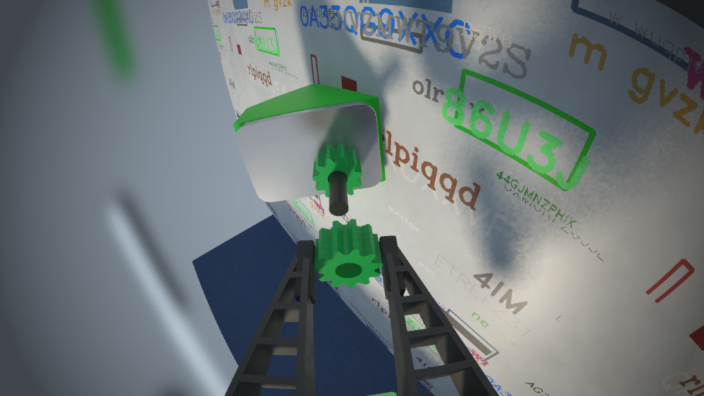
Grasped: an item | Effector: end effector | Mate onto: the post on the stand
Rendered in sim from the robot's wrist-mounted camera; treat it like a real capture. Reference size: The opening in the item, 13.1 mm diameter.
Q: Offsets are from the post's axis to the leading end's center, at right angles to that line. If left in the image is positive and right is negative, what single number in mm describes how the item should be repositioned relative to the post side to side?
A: +3.5 mm
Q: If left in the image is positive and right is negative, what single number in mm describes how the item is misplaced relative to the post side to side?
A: -3.5 mm
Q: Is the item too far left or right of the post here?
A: right
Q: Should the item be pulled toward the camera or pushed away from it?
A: pulled
